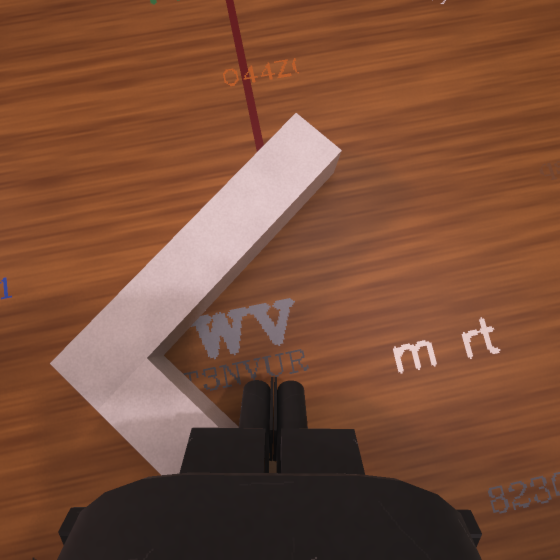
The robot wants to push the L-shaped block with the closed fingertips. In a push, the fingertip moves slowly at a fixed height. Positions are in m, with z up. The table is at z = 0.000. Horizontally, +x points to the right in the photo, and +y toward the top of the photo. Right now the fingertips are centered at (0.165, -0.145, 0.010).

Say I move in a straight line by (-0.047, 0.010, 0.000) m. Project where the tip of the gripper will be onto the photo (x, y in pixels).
(136, 360)

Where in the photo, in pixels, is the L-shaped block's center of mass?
(205, 319)

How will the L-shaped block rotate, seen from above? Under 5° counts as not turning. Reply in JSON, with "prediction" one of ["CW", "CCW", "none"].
{"prediction": "CW"}

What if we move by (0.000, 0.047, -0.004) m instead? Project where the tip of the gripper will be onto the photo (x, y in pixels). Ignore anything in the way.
(274, 260)

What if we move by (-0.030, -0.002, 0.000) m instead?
(185, 398)
